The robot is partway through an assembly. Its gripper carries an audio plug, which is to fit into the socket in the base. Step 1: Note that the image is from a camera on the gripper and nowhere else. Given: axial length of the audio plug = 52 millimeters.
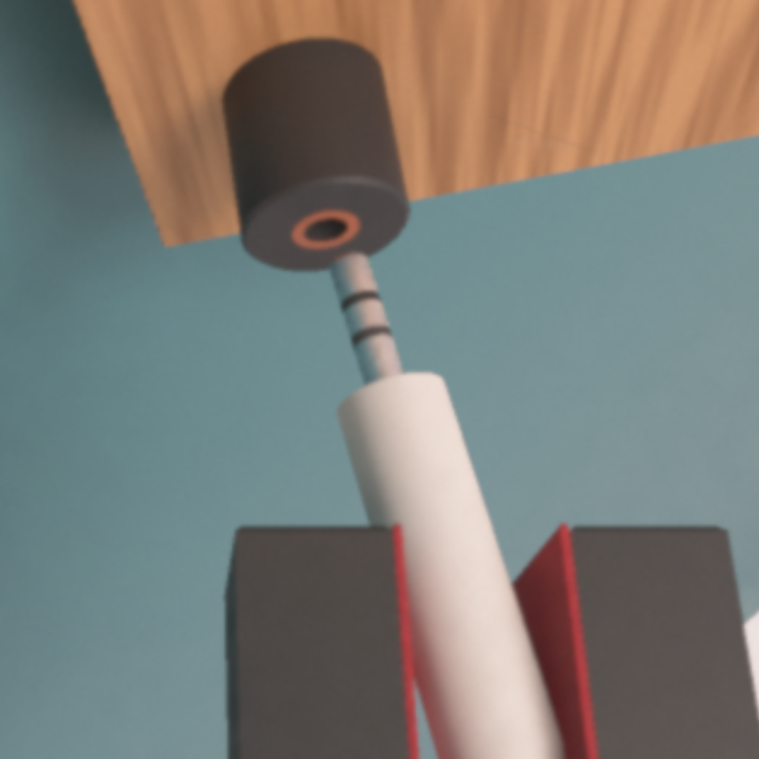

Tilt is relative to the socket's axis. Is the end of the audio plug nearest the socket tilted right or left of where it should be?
left
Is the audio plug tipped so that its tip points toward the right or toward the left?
Its tip points toward the left.
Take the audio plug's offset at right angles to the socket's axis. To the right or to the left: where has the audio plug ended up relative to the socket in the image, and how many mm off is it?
To the right, 1.4 mm
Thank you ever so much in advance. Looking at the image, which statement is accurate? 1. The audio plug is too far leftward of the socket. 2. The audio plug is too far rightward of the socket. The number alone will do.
2
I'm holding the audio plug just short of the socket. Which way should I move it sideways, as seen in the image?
Left.
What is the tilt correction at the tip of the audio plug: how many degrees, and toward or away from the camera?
2° away from the camera
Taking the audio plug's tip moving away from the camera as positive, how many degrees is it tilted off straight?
-2°
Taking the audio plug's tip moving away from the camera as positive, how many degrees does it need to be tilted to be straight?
2°
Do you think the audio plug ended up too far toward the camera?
No
